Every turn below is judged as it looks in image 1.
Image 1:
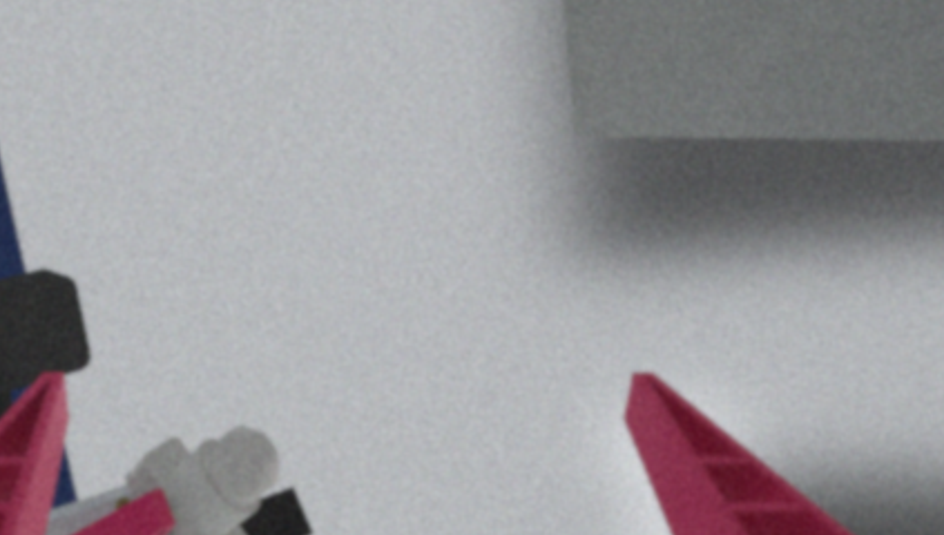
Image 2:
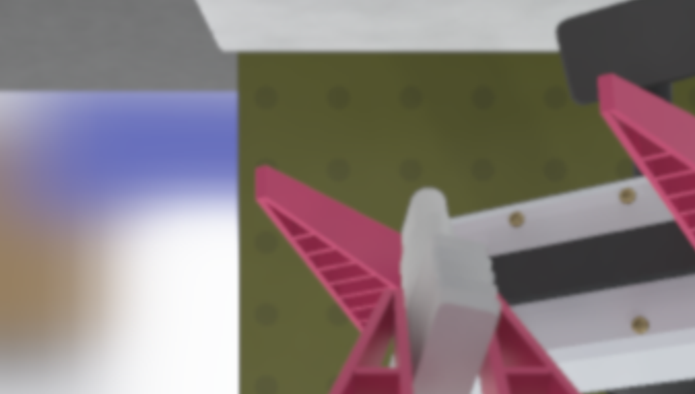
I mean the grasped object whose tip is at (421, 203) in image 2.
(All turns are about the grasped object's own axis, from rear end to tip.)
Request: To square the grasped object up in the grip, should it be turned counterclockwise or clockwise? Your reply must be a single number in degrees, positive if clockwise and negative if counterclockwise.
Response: 13
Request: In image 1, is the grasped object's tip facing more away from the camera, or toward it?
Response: toward
